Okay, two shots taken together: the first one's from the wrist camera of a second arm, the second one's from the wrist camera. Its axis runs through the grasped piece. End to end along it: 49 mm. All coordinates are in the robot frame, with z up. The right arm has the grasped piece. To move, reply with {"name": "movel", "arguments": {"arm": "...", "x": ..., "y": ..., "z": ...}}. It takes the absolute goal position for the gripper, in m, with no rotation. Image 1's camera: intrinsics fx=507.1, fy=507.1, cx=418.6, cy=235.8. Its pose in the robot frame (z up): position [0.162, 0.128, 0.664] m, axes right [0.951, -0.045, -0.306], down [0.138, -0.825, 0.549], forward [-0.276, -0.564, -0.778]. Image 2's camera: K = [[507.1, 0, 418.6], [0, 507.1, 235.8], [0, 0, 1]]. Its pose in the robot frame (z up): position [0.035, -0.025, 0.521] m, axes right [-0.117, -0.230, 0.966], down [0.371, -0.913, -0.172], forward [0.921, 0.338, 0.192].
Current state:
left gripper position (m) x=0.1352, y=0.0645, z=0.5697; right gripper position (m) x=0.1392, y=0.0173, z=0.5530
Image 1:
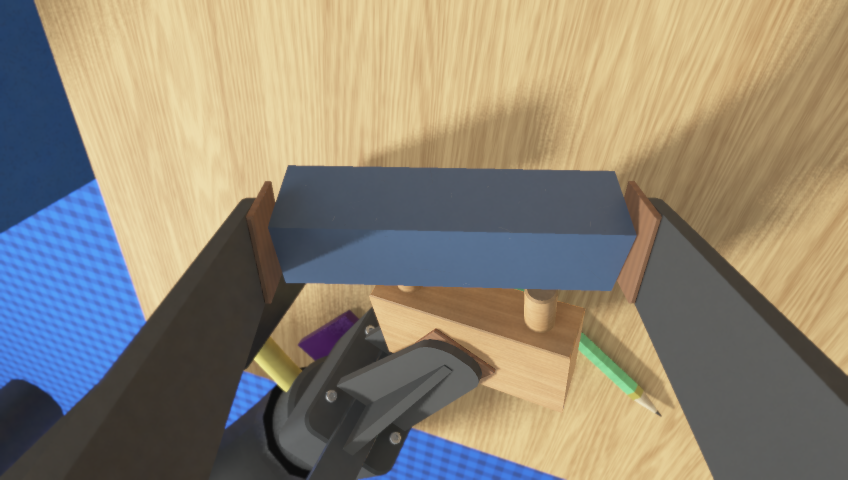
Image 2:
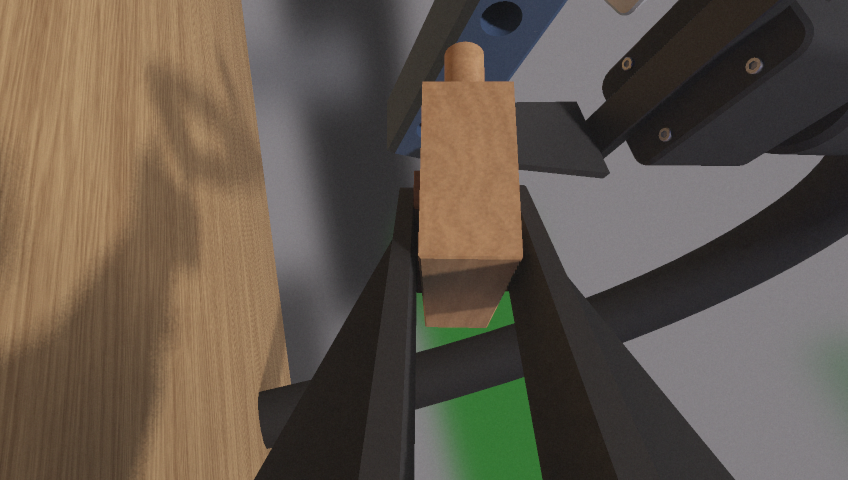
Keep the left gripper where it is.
{"name": "movel", "arguments": {"arm": "left", "x": 0.1352, "y": 0.0645, "z": 0.5697}}
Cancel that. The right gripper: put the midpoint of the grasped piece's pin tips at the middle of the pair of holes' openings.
{"name": "movel", "arguments": {"arm": "right", "x": 0.1376, "y": 0.0238, "z": 0.5551}}
